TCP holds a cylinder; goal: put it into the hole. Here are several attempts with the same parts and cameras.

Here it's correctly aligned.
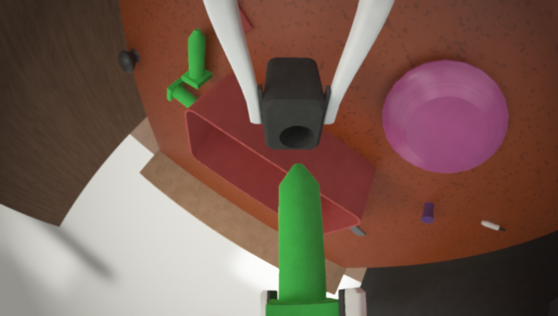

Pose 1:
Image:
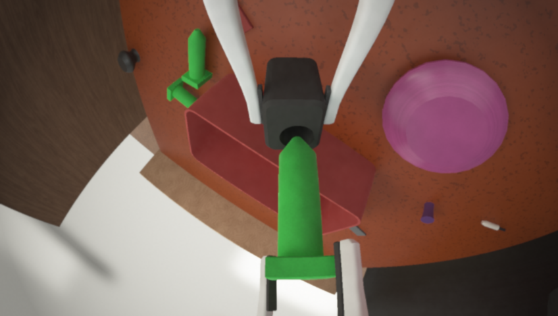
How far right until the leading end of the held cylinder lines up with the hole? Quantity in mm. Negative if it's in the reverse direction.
0
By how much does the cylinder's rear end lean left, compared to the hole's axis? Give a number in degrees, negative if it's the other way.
0
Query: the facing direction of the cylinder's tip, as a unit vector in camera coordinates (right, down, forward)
[0.00, -0.84, 0.54]

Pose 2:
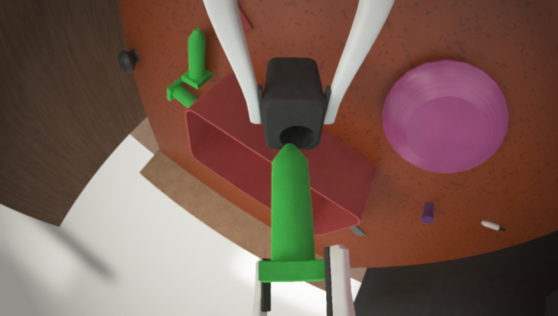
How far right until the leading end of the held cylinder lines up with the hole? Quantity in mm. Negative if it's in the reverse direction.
4
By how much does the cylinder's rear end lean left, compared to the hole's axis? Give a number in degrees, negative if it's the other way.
-1
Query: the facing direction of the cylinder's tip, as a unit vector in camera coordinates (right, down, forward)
[-0.02, -0.84, 0.55]

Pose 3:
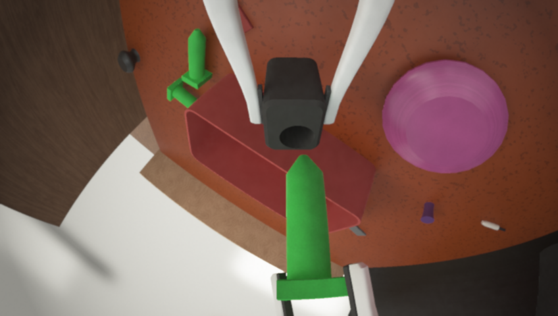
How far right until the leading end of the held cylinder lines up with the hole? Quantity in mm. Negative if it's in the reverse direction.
-3
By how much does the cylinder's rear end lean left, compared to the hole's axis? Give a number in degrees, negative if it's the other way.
0
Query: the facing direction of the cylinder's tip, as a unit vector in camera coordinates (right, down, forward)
[-0.01, -0.84, 0.55]

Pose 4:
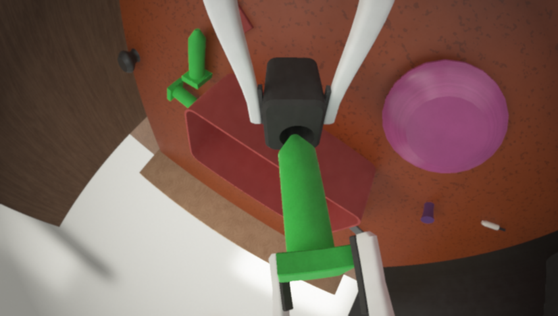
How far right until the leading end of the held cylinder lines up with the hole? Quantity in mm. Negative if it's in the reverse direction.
1
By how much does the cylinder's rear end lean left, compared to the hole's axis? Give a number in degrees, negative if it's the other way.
-5
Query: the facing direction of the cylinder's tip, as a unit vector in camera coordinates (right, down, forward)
[-0.08, -0.80, 0.60]

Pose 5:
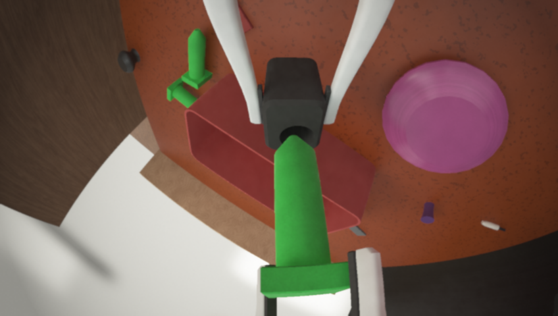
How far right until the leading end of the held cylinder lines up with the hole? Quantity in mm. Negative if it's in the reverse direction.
2
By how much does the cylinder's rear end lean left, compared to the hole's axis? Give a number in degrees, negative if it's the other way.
-2
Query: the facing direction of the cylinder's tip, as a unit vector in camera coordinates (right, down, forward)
[-0.04, -0.78, 0.63]

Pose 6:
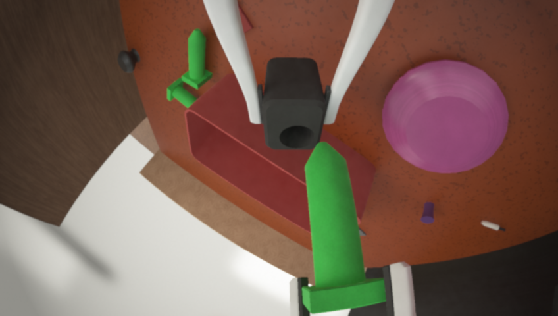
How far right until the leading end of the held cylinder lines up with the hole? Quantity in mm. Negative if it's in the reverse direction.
-13
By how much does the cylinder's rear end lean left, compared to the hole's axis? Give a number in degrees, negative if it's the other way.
-2
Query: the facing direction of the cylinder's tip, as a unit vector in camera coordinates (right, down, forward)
[-0.05, -0.86, 0.51]

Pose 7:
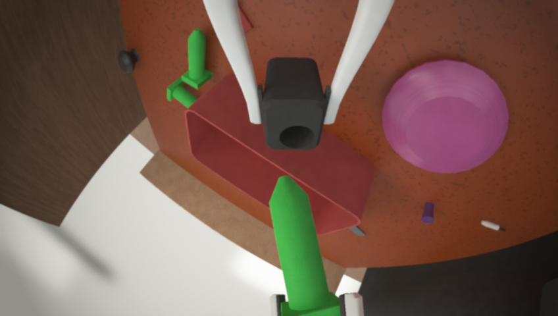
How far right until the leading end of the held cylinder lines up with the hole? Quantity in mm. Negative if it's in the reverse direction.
7
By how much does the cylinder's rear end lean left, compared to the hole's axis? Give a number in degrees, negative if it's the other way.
-10
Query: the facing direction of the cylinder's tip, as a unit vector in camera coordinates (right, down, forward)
[-0.19, -0.90, 0.39]
